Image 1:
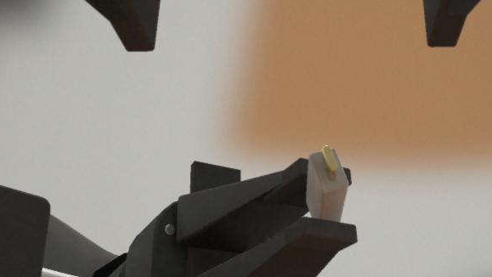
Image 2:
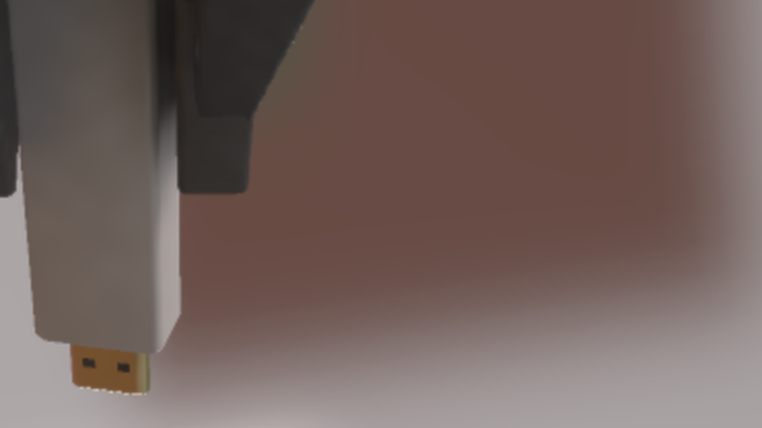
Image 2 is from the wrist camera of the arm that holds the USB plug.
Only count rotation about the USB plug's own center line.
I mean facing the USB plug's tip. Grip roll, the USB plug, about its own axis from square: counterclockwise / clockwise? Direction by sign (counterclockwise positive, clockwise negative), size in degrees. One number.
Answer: 15
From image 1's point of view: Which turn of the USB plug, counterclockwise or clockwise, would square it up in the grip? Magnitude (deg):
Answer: clockwise, 15°
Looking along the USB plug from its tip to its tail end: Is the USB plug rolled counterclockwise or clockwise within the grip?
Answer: counterclockwise
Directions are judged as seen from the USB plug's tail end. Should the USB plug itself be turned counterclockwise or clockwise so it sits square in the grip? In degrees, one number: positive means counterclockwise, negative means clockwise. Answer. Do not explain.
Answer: 15
